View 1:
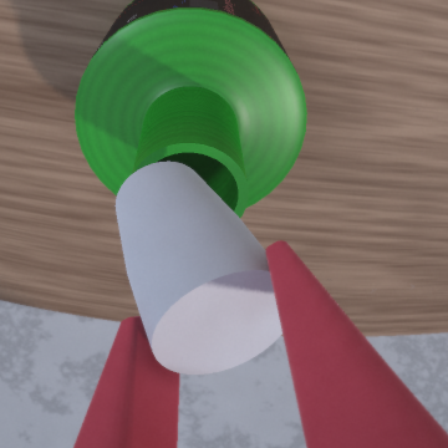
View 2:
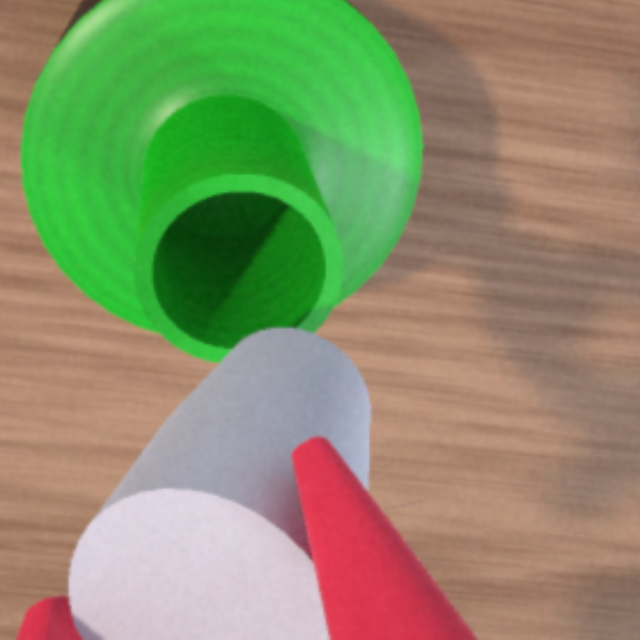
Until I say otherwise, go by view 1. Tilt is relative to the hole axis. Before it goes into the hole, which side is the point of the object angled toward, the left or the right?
It's angled toward the left.

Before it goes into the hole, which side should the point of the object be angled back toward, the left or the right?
It should be angled back toward the right.

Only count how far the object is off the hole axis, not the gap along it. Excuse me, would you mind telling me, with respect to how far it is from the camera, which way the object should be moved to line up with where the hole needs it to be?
Farther from the camera

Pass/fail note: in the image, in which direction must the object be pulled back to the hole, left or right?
Right

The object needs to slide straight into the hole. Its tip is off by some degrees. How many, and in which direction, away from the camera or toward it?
3 degrees, toward the camera.
